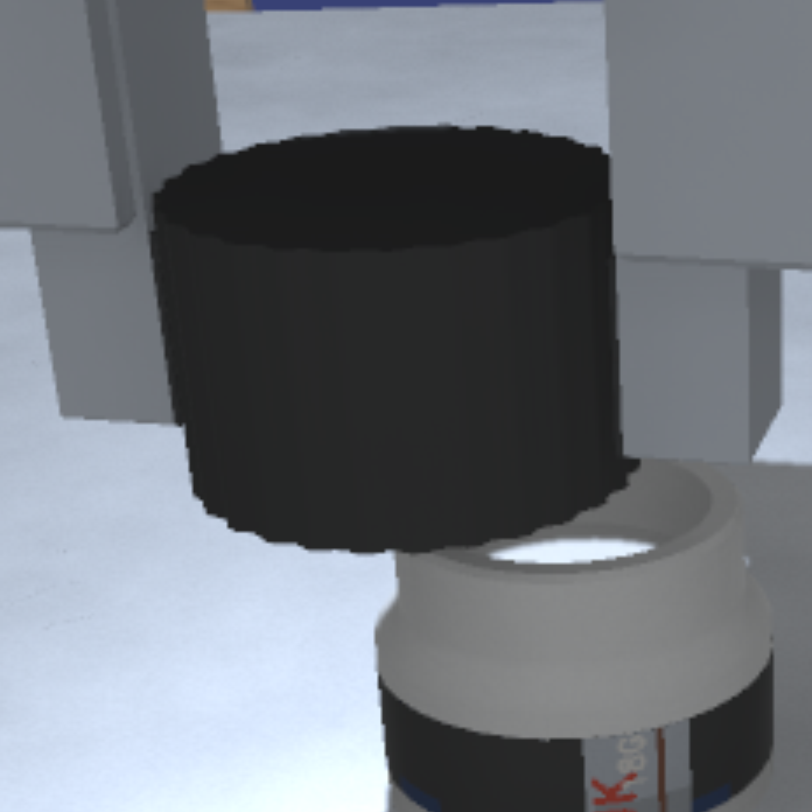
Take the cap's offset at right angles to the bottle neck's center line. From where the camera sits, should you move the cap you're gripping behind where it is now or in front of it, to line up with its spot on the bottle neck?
Behind
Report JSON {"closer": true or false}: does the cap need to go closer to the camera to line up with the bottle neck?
{"closer": false}
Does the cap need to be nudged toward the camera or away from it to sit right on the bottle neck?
Away from it
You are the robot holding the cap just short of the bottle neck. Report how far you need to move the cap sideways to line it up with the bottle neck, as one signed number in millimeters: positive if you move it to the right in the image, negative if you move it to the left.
+16.1 mm
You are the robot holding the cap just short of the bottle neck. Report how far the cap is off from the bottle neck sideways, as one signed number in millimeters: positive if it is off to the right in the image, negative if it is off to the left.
-16.1 mm
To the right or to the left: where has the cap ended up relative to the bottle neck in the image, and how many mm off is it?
To the left, 16.1 mm
